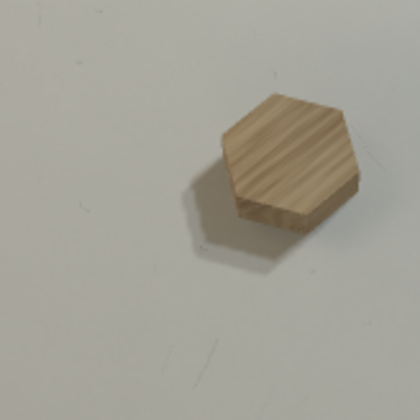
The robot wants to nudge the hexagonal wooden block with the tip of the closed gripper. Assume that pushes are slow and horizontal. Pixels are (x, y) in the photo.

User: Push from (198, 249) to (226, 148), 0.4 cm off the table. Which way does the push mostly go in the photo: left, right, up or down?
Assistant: up

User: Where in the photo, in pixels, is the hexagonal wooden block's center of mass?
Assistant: (290, 163)

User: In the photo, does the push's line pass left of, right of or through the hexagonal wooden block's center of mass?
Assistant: Left of it

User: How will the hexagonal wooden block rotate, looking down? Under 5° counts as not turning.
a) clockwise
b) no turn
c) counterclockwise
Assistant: a
